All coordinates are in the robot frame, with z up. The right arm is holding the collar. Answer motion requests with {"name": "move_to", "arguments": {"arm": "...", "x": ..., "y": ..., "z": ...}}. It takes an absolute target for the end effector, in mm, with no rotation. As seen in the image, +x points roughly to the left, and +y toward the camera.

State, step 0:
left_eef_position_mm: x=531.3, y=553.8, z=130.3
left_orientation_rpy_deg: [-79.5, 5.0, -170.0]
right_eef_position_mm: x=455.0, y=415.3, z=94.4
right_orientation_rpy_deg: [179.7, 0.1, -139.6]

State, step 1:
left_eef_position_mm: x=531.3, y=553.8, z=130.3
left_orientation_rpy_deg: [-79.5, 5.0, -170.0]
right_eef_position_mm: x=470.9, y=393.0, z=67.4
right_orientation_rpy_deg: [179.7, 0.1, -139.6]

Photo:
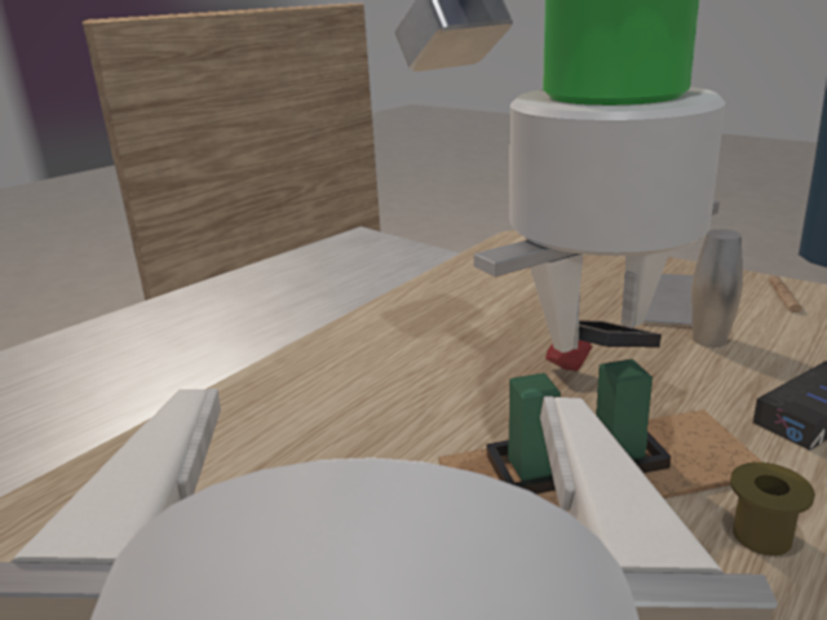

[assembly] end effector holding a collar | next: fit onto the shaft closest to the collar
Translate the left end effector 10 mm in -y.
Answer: {"name": "move_to", "arguments": {"arm": "left", "x": 531.3, "y": 543.8, "z": 130.3}}
